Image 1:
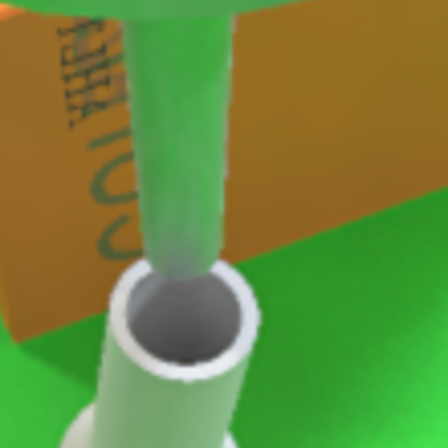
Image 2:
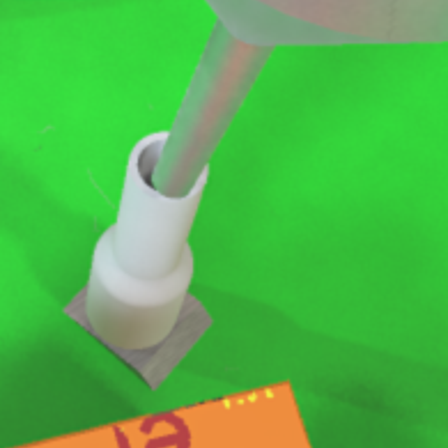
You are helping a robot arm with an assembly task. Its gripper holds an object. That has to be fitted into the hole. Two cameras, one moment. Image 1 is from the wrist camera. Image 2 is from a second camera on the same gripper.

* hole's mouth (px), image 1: [183, 314]
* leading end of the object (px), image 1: [182, 246]
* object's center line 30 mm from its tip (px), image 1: [178, 65]
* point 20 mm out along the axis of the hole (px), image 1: [207, 204]
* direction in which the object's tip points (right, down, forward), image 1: [0.21, 0.45, 0.87]
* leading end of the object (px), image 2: [172, 180]
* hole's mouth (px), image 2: [168, 166]
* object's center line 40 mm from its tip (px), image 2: [245, 33]
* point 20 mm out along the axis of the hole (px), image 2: [186, 100]
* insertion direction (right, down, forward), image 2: [-0.09, 0.47, 0.88]
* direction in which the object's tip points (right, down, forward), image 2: [-0.20, 0.46, 0.86]
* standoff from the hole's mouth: 0.39 cm
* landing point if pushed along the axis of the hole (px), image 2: [169, 192]
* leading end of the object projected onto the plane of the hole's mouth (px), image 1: [177, 267]

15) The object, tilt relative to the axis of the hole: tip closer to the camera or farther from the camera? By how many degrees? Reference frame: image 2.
closer, 1.7°

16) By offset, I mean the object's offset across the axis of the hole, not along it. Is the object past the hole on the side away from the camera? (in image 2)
No

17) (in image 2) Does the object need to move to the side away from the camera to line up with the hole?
Yes

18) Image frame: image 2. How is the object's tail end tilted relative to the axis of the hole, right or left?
right

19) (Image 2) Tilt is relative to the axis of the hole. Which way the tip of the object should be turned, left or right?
It should be turned to the right.

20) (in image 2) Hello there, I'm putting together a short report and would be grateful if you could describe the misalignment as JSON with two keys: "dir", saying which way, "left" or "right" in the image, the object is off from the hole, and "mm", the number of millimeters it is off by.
{"dir": "right", "mm": 1.2}

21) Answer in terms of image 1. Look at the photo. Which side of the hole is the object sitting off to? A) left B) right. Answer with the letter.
A

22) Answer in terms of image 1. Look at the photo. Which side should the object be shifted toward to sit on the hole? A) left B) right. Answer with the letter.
B
